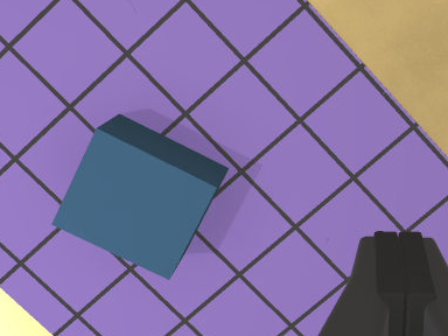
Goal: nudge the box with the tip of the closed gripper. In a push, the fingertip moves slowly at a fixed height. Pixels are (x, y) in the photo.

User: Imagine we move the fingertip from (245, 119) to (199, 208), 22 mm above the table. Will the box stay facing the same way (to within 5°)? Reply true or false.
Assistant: false

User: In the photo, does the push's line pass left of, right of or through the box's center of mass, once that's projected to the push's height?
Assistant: Right of it

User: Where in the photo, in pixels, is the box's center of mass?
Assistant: (143, 195)

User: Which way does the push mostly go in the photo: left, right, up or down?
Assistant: down
